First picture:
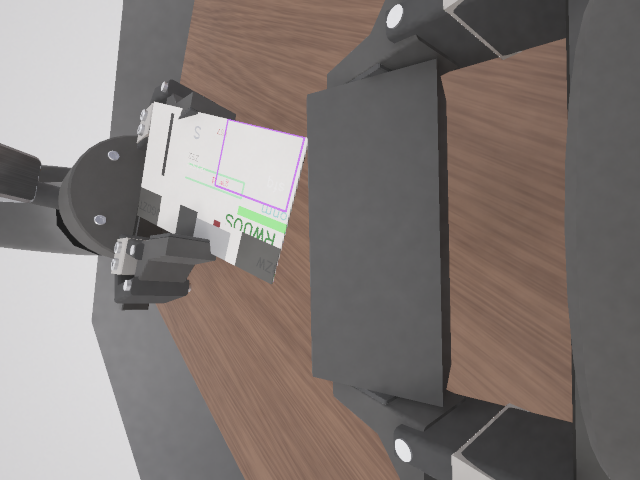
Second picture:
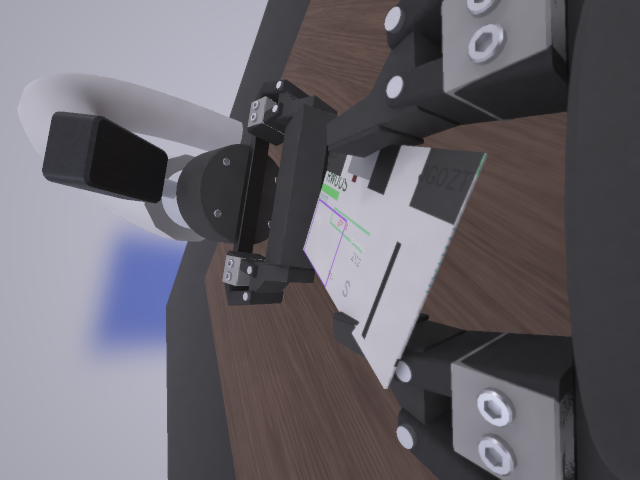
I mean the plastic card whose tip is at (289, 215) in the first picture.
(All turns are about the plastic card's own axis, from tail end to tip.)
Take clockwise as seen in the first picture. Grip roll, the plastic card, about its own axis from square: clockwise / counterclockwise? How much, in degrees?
Counterclockwise, 14°
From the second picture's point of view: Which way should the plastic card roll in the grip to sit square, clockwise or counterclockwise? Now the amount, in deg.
Counterclockwise, 14°
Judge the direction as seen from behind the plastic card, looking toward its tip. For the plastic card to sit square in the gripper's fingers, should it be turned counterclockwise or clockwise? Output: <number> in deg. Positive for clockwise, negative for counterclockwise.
-14
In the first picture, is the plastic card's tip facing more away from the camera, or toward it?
Toward
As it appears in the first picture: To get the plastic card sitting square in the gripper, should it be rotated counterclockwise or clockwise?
Clockwise
